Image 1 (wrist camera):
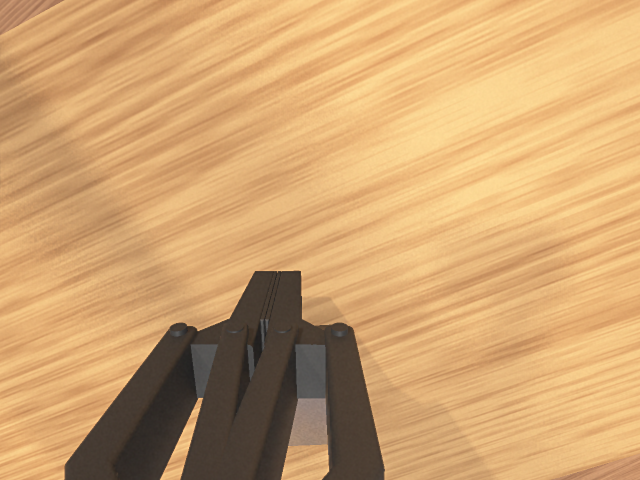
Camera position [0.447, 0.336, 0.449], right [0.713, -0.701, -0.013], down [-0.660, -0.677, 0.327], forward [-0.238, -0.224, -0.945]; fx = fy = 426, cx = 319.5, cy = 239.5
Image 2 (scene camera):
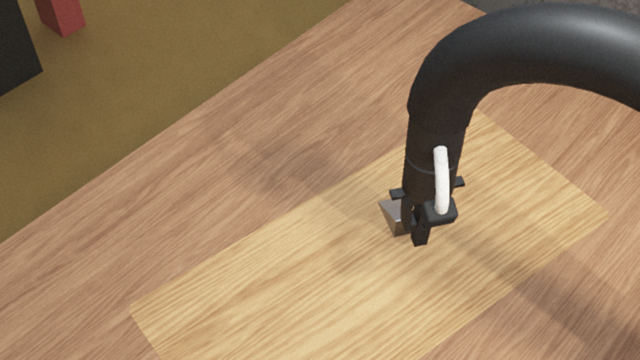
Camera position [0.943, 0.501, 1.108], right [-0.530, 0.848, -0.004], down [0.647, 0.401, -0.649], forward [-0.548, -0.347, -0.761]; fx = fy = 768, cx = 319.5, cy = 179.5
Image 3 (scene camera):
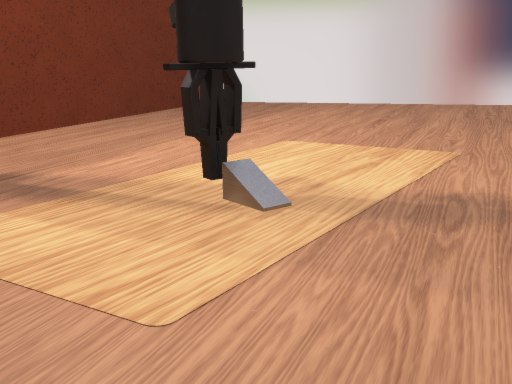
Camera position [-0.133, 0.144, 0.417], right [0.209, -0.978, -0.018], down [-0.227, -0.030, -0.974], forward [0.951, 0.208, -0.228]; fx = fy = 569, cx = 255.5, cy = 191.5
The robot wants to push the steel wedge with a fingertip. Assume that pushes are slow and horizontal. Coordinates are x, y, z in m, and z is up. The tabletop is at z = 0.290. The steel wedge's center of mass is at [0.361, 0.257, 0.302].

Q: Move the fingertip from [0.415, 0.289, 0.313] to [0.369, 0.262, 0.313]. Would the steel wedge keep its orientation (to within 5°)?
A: Yes.
